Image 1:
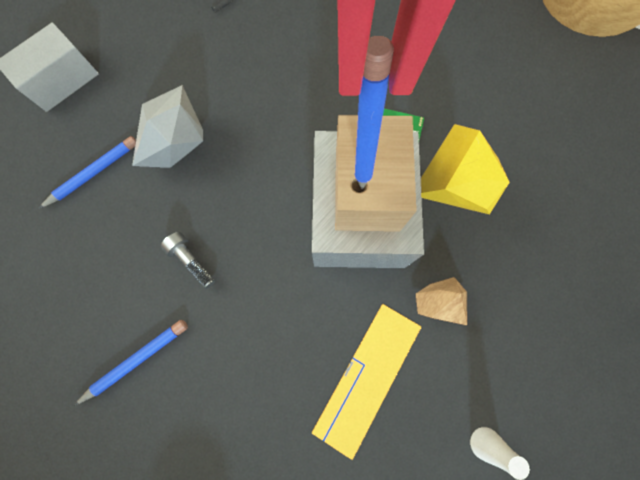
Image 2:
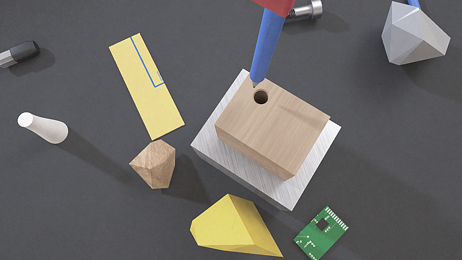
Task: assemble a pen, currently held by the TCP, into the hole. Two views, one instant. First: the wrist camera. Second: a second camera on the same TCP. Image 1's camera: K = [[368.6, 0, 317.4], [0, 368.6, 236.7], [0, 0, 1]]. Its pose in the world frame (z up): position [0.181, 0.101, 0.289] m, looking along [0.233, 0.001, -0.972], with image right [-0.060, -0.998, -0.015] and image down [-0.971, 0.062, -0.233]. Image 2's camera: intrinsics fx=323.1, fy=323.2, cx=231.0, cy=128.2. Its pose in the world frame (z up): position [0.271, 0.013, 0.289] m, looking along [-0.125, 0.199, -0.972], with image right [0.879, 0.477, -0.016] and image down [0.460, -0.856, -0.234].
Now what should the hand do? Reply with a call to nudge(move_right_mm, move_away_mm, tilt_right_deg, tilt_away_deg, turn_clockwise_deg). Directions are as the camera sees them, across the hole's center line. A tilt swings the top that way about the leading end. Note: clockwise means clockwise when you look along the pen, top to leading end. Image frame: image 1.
nudge(-1.7, 5.2, 4, -1, 0)
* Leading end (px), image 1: [362, 188]
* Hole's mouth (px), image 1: [359, 184]
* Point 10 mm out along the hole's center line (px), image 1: [361, 177]
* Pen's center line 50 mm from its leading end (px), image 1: [367, 136]
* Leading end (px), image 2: [253, 87]
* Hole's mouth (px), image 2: [261, 96]
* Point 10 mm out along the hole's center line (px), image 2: [262, 91]
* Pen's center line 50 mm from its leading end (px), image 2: [266, 43]
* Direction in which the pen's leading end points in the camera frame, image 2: [-0.04, 0.26, 0.96]
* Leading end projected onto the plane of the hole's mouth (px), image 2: [253, 92]
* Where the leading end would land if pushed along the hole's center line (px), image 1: [360, 194]
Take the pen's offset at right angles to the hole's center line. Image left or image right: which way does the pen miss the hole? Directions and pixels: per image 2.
Image left
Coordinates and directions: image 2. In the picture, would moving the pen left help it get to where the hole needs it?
No
